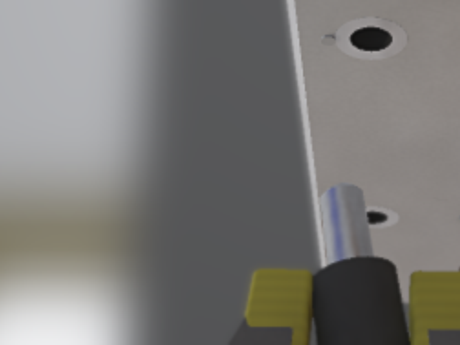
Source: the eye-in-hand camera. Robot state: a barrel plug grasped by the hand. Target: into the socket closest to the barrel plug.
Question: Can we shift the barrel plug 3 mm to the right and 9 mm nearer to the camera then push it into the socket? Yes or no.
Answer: No. Tilt the barrel plug's back end 9.7° to the left and 4.4° further from the camera, pivoting on its tip. Then make that move, and push it straight in.
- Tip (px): (341, 190)
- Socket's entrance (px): (371, 39)
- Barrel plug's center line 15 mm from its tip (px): (358, 312)
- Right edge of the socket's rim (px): (392, 39)
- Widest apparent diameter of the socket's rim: 43 px
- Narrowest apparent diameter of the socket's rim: 25 px
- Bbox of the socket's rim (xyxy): [349, 26, 392, 51]
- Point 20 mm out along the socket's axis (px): (369, 181)
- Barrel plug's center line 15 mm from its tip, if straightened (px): (336, 317)
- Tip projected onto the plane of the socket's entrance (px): (345, 73)
